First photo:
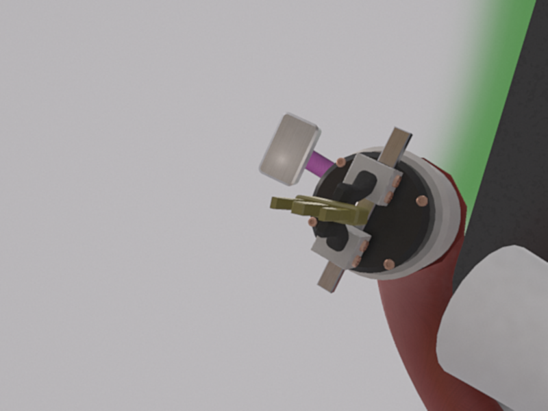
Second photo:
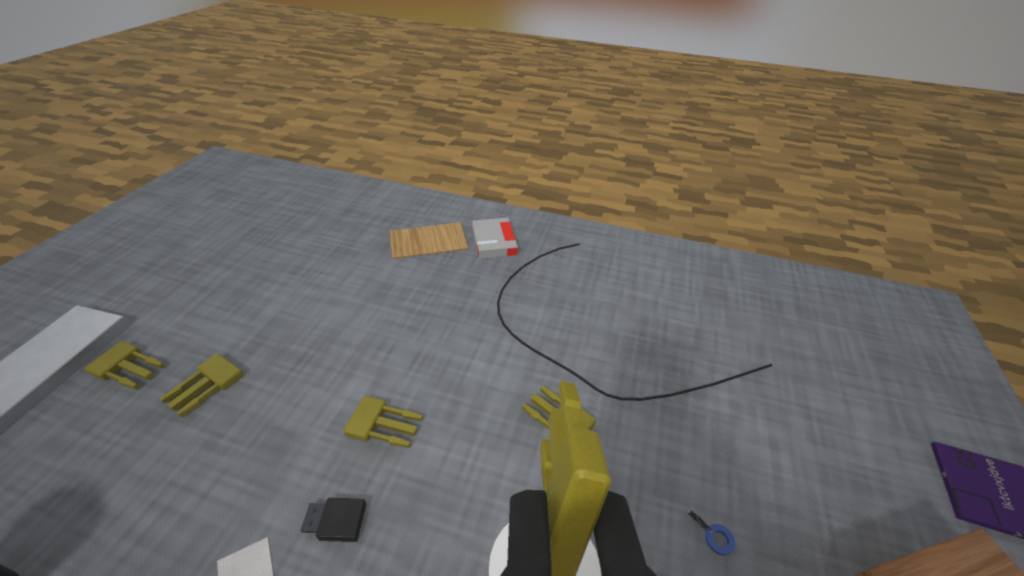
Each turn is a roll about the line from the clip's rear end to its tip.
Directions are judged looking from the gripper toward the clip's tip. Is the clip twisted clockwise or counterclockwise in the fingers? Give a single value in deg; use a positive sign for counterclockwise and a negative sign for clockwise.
-15
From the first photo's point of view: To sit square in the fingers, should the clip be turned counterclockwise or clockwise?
clockwise
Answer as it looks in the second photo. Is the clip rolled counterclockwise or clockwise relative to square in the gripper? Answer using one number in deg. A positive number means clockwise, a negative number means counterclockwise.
15
